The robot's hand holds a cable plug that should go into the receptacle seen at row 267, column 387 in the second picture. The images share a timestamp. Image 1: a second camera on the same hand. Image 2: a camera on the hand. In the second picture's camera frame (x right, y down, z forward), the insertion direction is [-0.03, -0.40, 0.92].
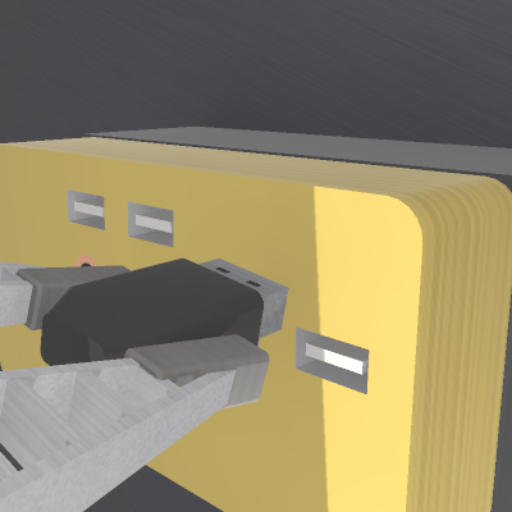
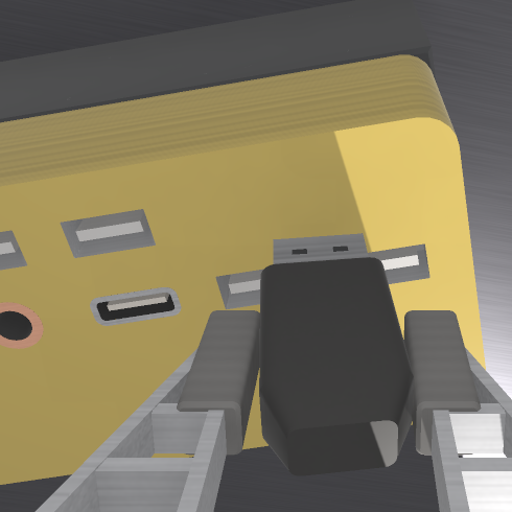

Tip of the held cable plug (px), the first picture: (250, 292)
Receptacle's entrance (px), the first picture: (330, 359)
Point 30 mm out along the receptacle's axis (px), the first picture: (200, 414)
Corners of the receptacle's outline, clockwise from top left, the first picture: (296, 326), (369, 349), (366, 394), (294, 368)
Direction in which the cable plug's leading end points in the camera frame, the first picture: [0.67, -0.15, 0.73]
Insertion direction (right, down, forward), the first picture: [0.74, -0.15, 0.66]
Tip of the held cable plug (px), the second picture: (318, 254)
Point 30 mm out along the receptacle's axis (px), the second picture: (402, 397)
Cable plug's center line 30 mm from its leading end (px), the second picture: (336, 393)
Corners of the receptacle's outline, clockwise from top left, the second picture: (342, 256), (425, 243), (430, 278), (350, 290)
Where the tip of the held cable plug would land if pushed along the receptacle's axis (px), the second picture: (319, 225)
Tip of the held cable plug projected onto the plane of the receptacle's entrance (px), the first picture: (284, 282)
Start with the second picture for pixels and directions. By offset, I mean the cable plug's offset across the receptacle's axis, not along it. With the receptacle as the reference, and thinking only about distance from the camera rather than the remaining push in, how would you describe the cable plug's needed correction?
Further from the camera
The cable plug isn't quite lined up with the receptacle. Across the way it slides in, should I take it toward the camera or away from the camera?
away
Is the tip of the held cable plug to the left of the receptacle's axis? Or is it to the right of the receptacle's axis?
Left
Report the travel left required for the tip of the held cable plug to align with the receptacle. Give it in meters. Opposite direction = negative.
-0.0118
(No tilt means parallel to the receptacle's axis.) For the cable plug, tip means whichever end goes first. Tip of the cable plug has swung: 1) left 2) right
1
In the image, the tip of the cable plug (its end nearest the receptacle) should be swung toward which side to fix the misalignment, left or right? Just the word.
right
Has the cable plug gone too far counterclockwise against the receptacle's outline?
No
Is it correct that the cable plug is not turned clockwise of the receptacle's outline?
No
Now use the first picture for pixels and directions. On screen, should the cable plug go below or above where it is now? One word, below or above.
below
